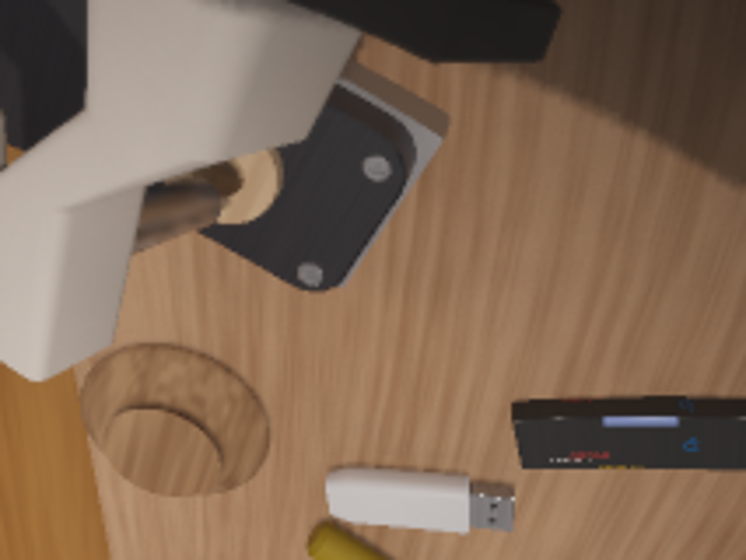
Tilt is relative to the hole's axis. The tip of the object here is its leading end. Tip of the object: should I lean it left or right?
Left.
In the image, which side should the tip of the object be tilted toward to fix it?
Left
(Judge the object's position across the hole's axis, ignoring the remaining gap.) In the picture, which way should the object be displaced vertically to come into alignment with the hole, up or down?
Up
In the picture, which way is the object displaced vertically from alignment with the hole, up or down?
Down
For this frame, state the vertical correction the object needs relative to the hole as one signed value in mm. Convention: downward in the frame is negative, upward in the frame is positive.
+2.1 mm
